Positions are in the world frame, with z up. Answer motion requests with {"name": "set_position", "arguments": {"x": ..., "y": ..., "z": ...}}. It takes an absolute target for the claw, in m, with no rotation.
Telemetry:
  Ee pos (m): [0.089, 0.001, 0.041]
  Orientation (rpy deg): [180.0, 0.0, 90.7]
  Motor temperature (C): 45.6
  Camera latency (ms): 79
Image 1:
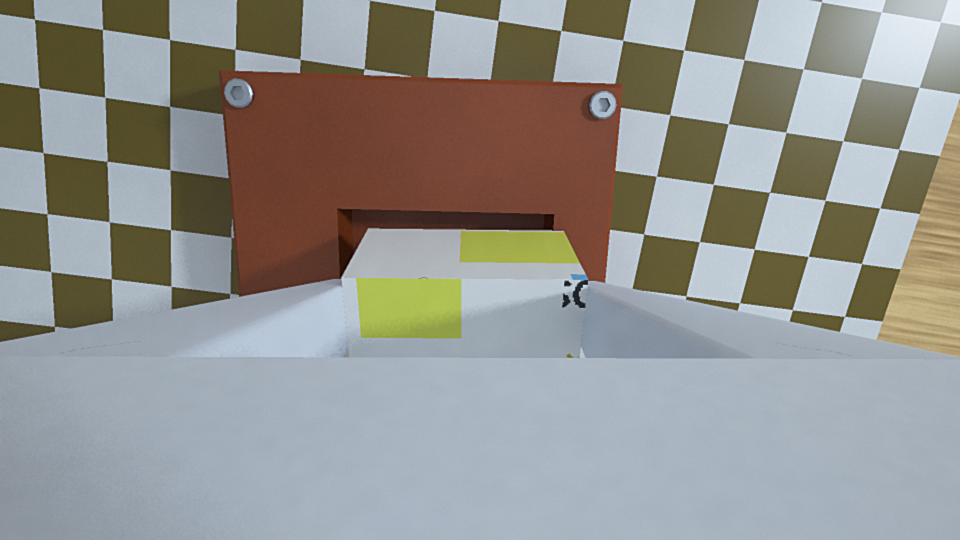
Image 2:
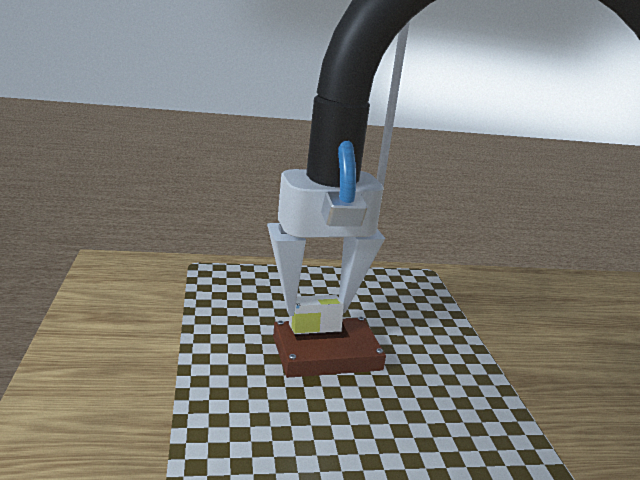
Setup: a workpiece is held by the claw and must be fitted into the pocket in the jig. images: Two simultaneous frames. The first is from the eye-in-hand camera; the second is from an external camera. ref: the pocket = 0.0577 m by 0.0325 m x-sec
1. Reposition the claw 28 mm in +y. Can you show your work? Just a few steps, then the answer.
Now at [0.089, 0.001, 0.041]
Move by [0.000, 0.028, 0.000]
x: 0.089 + 0.000 = 0.089
y: 0.001 + 0.028 = 0.029
z: 0.041 + 0.000 = 0.041
So: {"name": "set_position", "arguments": {"x": 0.089, "y": 0.029, "z": 0.041}}

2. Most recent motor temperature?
45.6 C
